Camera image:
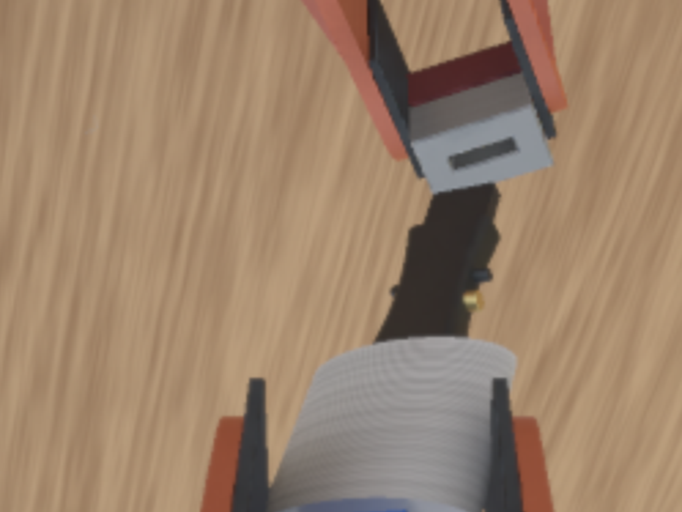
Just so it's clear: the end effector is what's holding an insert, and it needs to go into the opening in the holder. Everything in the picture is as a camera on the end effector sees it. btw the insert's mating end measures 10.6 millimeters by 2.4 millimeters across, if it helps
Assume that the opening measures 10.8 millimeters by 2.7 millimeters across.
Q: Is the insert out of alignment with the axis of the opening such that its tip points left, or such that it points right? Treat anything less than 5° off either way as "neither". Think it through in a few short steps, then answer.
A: Tip at [467, 193]
50 mm back along its center line: [384, 460]
If it were straight, that would be at [494, 440]
The difference has a component of 113.2 px left
At about 8.39 px/mm, that's 113.2 / 8.39 = 13.5 mm
Its rear end leans asin(13.5 / 50) = 16° that way, so its tip points right
Answer: Right
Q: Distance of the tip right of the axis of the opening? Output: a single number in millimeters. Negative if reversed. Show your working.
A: Tip at [467, 193], opening at [483, 154]
Gap along the axis ≈ 11.7 mm
Pushed straight in, it lands at [462, 150]
Its miss has a component of 20.2 px left
Scale that way ≈ 6.23 px/mm
Offset = 20.2 / 6.23 = 3.2 mm
Answer: -3.2
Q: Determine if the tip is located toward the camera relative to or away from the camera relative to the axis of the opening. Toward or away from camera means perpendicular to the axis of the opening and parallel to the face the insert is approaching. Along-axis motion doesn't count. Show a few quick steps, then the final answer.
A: Tip at [467, 193], opening at [483, 154]
Gap along the axis ≈ 11.7 mm
Pushed straight in, it lands at [462, 150]
Its miss has a component of 6.9 px toward the camera
Scale that way ≈ 5.21 px/mm
Offset = 6.9 / 5.21 = 1.3 mm
Answer: Toward
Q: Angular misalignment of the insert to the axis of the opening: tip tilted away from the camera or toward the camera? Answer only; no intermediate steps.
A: Toward
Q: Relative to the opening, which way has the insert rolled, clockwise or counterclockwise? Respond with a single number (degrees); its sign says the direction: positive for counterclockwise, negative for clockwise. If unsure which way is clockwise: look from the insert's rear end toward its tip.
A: 4
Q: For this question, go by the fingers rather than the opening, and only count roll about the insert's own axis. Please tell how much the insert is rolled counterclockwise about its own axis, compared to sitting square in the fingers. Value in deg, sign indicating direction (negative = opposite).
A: 26
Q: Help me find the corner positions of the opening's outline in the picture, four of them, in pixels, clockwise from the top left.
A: [448, 158], [512, 138], [517, 151], [454, 171]
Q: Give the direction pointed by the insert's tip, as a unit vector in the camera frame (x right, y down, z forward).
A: [0.23, -0.53, 0.82]
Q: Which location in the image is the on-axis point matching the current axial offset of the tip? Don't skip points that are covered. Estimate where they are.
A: [489, 197]
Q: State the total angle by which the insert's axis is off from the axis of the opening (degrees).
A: 16°
